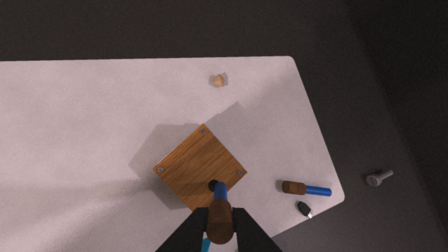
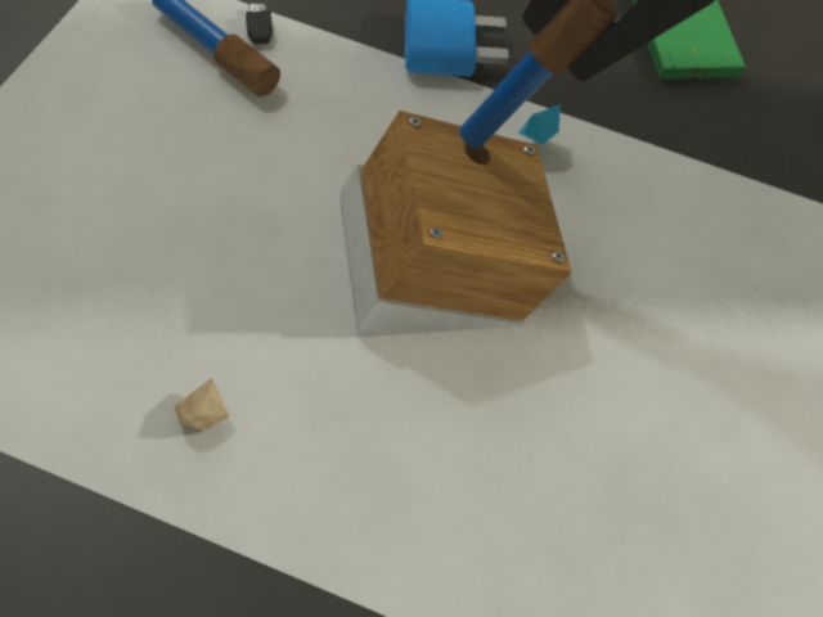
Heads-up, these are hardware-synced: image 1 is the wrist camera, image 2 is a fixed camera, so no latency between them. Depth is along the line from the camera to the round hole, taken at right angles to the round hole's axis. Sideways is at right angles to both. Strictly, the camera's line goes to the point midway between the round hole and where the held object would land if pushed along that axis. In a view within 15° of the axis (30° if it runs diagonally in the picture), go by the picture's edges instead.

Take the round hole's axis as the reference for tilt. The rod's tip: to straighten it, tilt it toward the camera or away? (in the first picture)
Away, by 2°.

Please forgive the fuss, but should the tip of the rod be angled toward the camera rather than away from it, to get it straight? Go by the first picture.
No

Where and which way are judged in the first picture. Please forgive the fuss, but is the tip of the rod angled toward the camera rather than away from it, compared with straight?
Yes

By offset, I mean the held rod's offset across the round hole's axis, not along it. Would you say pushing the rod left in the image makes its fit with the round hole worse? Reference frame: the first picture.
No

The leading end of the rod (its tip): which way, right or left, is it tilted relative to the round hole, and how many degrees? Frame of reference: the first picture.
Right, 6°

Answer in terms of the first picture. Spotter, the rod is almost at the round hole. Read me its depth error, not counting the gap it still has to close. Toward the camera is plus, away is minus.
-3 mm

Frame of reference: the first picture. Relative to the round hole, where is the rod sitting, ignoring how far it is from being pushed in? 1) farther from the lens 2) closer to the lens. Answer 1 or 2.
1
